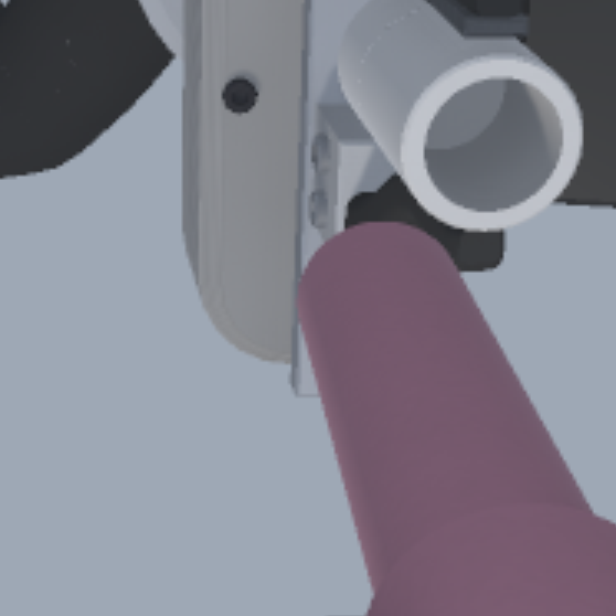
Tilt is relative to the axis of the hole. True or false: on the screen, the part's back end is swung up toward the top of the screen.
True
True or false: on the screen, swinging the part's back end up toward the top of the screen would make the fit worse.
True
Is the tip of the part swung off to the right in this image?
Yes.
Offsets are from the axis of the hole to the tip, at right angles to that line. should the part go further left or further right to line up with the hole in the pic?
further right
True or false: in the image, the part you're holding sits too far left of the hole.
True
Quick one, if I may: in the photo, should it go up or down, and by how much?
Up, 2.8 mm
